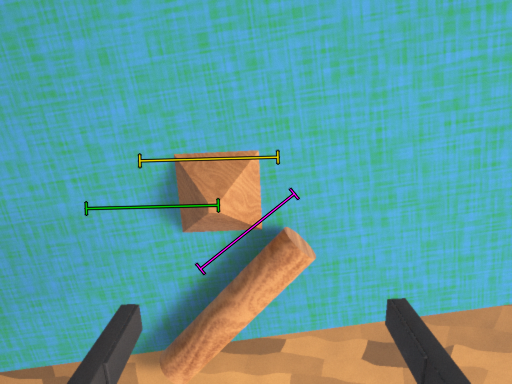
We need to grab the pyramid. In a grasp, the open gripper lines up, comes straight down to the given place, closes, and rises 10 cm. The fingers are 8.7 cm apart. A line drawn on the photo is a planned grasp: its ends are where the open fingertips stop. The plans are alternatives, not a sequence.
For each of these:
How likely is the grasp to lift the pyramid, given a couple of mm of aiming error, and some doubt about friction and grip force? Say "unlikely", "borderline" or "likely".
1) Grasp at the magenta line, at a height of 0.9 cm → unlikely
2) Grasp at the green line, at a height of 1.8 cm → unlikely
